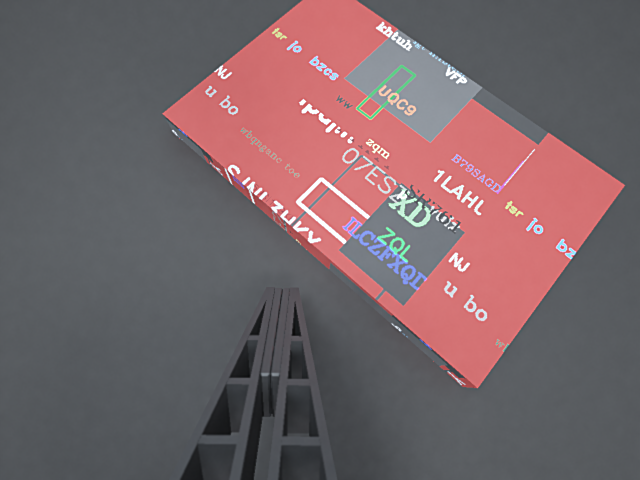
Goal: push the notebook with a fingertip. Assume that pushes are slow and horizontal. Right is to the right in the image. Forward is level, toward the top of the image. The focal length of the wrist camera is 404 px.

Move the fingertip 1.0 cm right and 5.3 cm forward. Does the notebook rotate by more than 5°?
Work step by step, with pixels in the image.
The push goes from (282, 306) to (313, 165).
In the image, it goes mostly up.
The center of mass is at (386, 157).
The push's line passes left of the center of mass.
Pushing up, left of the center of mass, turns it clockwise.
Answer: Yes.
